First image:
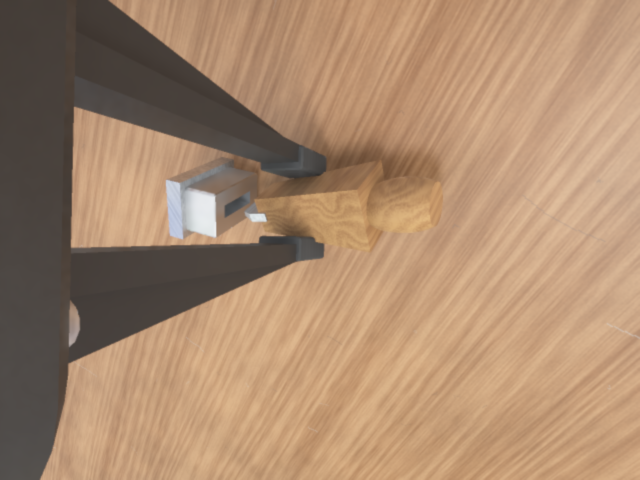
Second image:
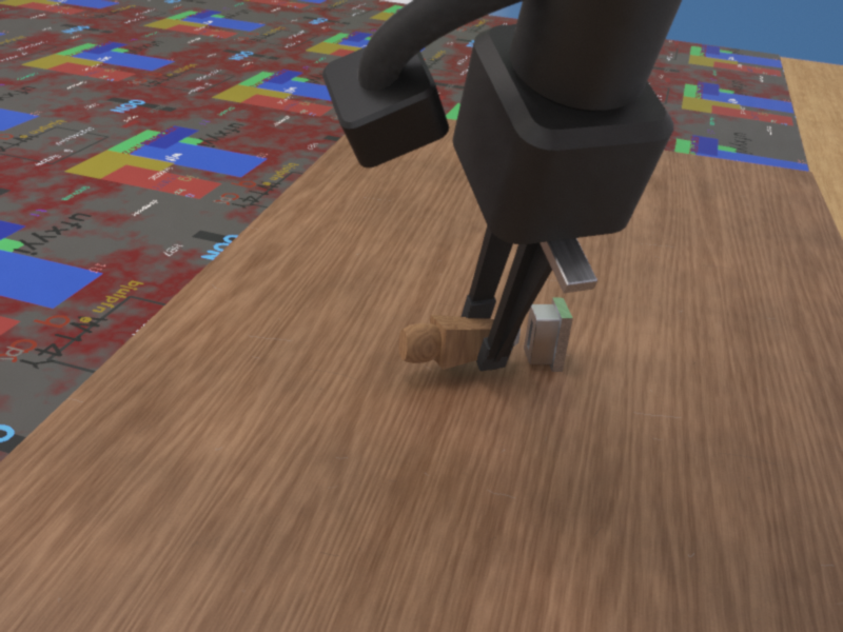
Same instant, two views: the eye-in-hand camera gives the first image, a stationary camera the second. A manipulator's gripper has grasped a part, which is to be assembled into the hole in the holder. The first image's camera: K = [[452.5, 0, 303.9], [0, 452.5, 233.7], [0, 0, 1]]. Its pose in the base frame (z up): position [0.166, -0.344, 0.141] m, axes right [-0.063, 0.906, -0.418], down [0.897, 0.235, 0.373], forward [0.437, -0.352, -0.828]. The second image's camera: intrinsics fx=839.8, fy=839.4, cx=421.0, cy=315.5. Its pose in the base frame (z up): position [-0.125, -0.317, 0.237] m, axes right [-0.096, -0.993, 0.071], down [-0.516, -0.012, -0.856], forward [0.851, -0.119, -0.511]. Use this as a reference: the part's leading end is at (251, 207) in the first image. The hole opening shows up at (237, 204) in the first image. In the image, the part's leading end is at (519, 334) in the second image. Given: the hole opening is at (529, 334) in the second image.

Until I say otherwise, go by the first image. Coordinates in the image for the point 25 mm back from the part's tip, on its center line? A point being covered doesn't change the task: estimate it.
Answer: (315, 206)
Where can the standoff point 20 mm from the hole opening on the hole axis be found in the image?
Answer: (289, 216)
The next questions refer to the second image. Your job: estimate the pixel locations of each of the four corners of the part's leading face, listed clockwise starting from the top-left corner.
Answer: (519, 325), (520, 326), (518, 342), (517, 341)
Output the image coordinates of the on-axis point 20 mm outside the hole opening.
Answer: (491, 334)
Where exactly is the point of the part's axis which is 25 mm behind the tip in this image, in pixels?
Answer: (474, 338)
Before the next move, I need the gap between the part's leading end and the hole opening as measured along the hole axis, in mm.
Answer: 5.7 mm
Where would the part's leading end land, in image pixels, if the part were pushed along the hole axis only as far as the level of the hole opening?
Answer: (530, 334)
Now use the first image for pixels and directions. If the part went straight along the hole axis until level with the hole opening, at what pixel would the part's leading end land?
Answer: (237, 204)
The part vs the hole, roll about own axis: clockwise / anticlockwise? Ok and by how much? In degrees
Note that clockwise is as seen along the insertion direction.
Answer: anticlockwise, 9°
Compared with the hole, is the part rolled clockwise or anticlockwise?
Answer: anticlockwise
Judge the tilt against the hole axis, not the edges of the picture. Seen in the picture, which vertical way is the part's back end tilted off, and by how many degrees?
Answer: Up, 12°
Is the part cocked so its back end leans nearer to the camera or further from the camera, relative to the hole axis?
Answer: nearer
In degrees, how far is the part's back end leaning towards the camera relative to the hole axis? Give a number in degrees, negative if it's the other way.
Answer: 10
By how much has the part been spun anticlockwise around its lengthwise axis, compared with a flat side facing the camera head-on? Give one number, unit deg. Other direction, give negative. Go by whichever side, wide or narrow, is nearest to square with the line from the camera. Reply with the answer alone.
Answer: 27
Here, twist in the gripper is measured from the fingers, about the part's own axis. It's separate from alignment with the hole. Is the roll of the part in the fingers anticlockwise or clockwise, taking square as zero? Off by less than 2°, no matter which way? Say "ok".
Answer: anticlockwise
